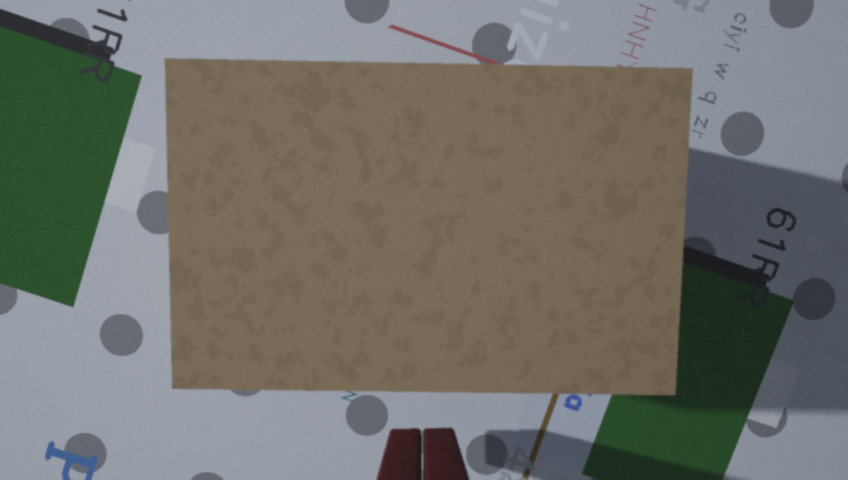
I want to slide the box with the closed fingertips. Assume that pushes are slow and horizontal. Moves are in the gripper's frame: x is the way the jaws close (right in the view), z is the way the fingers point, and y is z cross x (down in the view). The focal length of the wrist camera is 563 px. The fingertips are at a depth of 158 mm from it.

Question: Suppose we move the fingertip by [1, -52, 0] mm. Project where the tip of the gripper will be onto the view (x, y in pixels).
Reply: [423, 264]

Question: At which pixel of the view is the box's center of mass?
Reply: [424, 221]

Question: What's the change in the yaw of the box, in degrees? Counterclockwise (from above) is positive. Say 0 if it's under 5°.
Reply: 0

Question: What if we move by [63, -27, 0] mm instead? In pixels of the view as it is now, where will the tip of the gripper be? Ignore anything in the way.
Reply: [646, 348]

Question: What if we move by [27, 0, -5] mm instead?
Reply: [521, 453]

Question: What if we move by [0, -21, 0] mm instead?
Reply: [421, 374]
